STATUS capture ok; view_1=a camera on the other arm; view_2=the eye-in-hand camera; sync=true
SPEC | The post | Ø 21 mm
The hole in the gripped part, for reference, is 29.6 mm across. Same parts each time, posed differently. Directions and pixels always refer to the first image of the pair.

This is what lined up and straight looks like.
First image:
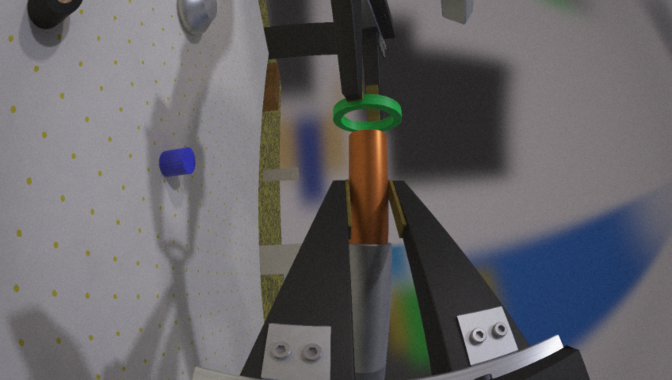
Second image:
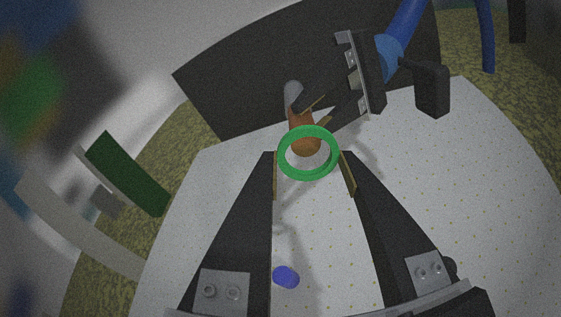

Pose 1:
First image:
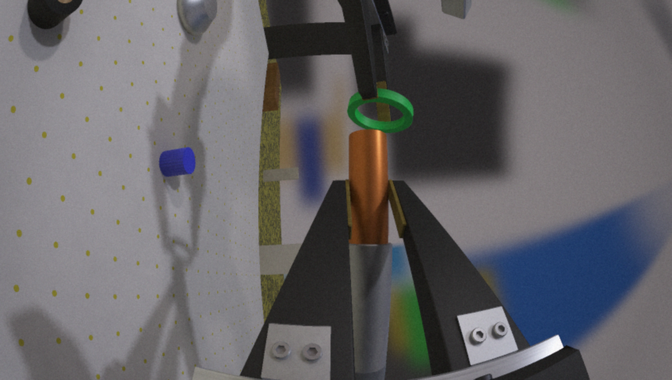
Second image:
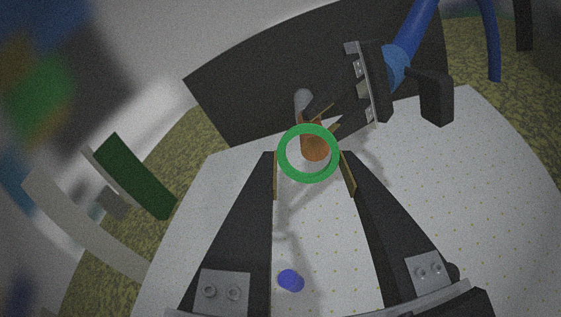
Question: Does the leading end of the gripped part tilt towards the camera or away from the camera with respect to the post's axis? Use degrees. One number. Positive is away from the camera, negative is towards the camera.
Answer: -7

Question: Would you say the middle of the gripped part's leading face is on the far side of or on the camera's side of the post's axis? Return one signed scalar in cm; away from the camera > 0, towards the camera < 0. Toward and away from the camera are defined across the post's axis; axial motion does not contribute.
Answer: 0.51

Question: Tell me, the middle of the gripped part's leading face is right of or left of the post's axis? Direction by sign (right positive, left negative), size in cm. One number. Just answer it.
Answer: 0.72
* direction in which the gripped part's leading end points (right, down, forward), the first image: [-0.20, 0.95, -0.24]
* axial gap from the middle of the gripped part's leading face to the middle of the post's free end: 1.45 cm

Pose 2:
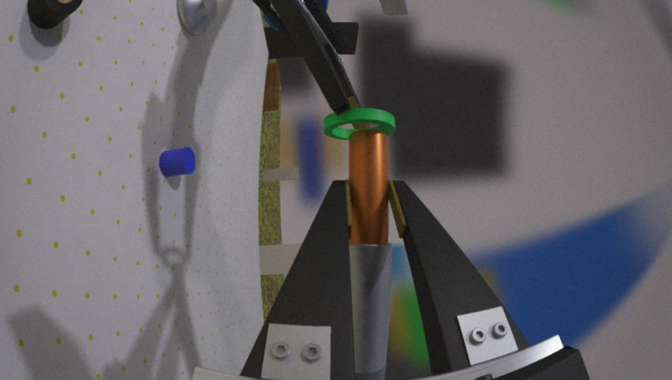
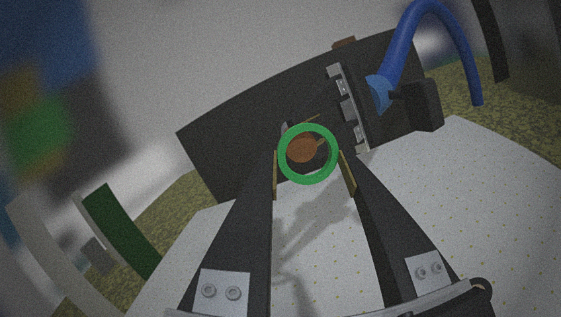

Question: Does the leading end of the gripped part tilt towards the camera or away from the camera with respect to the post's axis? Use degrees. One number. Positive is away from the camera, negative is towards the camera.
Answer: 6

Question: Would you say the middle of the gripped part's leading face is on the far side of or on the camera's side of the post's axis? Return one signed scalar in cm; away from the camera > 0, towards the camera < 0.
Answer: -0.25

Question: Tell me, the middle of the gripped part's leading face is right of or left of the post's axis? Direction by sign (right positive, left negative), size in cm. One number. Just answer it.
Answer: -0.46
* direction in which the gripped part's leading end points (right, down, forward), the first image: [0.02, 1.00, -0.06]
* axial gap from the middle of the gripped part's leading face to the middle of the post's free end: 0.21 cm

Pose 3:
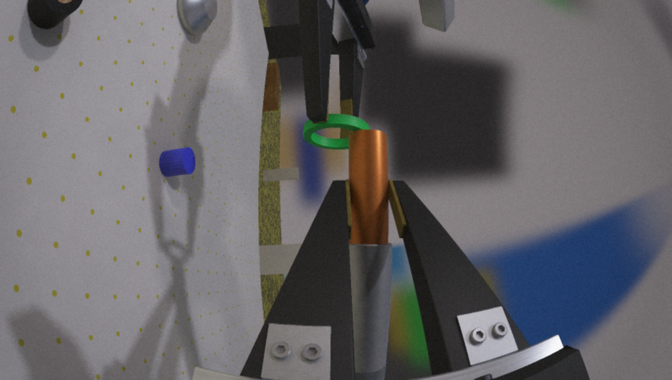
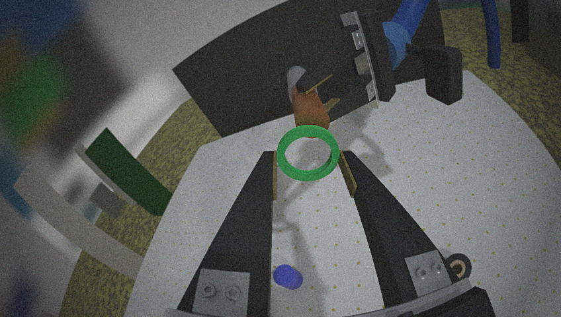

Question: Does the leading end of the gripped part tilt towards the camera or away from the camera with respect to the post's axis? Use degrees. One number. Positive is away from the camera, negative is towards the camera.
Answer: -2

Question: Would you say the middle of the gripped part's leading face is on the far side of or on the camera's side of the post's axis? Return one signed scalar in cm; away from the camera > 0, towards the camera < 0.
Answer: 0.81

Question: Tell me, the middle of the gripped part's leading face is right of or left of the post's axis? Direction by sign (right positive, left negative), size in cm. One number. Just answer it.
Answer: -1.79
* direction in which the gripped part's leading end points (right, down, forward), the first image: [-0.03, 0.98, -0.19]
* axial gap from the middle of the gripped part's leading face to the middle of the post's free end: 0.20 cm

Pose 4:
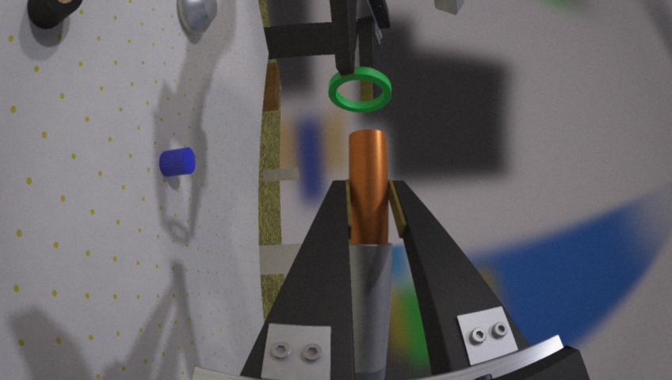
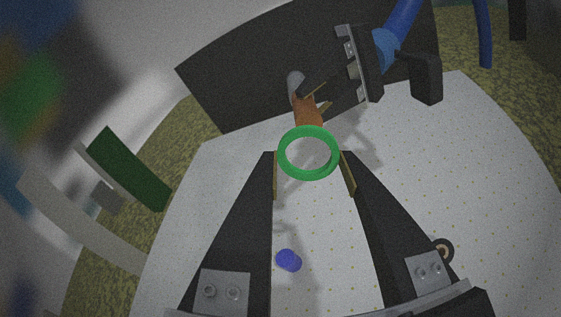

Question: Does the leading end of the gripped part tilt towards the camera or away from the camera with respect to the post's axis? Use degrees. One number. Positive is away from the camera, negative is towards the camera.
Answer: -7

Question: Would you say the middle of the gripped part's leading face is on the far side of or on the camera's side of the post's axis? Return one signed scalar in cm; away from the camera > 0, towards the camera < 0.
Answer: 0.54

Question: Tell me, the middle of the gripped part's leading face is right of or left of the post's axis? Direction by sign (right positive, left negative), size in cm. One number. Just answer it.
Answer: -0.40
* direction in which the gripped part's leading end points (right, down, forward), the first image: [-0.06, 0.96, -0.27]
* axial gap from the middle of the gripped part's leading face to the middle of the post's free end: 3.00 cm
